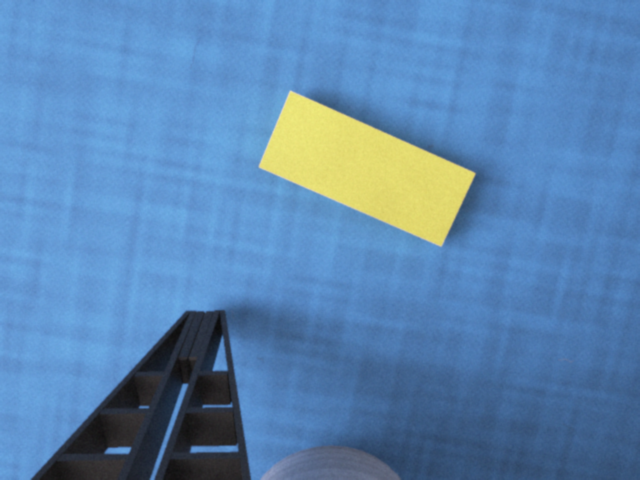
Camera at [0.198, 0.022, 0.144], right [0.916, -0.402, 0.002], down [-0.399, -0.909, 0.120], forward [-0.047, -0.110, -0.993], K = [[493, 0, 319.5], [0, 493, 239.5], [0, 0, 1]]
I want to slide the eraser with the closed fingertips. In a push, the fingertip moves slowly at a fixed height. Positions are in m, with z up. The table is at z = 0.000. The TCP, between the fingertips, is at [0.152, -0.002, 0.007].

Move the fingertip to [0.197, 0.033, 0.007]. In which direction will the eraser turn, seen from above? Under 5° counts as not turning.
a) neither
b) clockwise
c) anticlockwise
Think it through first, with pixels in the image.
The push goes from [207, 322] to [300, 144].
In the image, it goes mostly up.
The center of mass is at [365, 170].
The push's line passes left of the center of mass.
Pushing up, left of the center of mass, turns it clockwise.
Answer: b
